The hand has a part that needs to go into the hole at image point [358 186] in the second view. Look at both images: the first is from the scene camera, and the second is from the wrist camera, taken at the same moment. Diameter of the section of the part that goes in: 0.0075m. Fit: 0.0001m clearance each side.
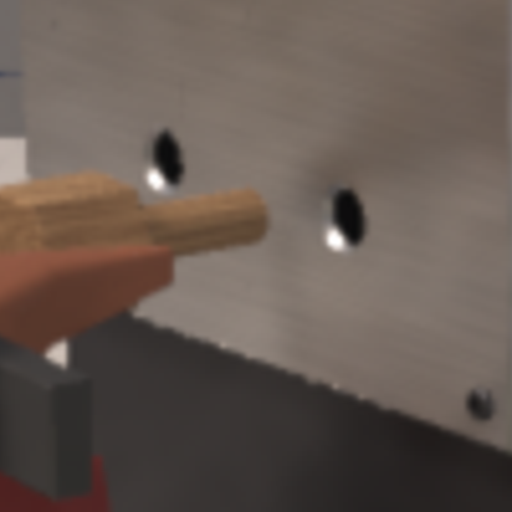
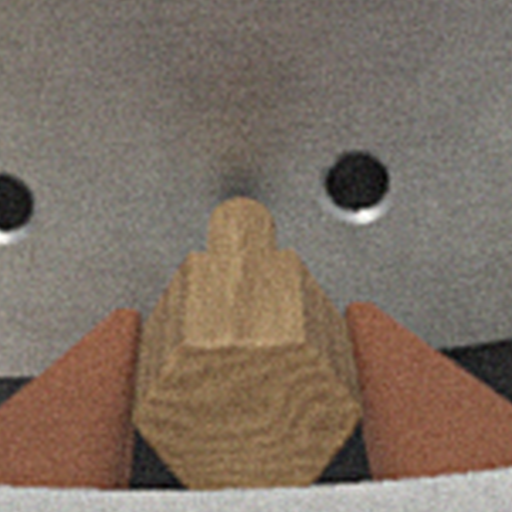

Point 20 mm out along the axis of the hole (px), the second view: x=381, y=262
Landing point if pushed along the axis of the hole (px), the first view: x=283, y=210
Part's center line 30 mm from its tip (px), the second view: x=245, y=366
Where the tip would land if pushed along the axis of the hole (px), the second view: x=241, y=209
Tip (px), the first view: x=257, y=214
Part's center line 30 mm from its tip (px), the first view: x=70, y=248
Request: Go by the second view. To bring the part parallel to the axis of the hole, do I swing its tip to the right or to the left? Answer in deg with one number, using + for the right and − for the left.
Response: -1
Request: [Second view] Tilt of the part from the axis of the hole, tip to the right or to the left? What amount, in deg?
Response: Right, 1 deg
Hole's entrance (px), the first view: x=343, y=218
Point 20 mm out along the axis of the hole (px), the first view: x=221, y=239
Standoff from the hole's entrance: 4.3 mm
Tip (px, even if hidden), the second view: x=241, y=224
